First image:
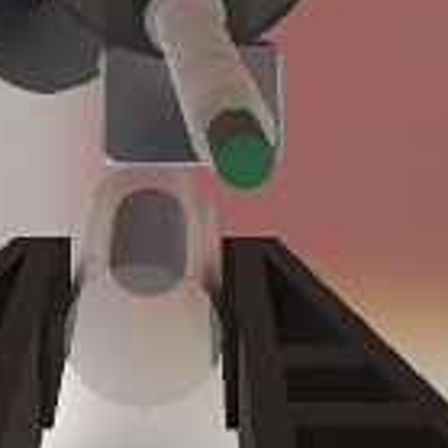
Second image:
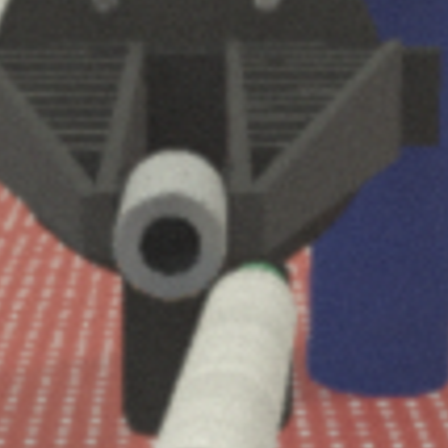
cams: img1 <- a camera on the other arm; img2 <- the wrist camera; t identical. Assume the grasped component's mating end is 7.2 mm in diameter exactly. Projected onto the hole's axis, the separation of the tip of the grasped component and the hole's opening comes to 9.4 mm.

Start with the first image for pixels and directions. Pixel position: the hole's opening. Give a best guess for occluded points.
[150, 222]

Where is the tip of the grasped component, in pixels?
[245, 162]

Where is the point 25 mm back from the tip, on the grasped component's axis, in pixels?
[218, 98]

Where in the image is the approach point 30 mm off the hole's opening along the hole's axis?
[156, 132]

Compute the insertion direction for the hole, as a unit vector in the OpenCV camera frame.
[0.00, 0.24, -0.97]

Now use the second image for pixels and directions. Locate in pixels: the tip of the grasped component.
[258, 290]

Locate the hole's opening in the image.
[170, 245]

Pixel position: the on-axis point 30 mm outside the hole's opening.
[163, 313]

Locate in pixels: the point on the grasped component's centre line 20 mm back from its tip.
[245, 339]

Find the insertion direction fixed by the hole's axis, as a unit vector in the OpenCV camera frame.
[-0.03, -0.24, 0.97]

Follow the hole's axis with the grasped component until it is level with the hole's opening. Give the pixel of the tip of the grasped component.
[256, 270]

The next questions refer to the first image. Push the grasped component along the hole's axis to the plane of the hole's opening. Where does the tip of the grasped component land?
[250, 193]

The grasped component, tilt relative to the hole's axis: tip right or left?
Right

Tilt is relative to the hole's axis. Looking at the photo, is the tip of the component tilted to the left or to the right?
To the right.

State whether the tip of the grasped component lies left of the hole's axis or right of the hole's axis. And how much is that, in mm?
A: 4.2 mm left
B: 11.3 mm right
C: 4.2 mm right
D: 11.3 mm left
B

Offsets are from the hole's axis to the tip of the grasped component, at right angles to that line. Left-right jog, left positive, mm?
11.3 mm

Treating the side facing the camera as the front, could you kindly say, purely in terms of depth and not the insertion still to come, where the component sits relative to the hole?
In front of it
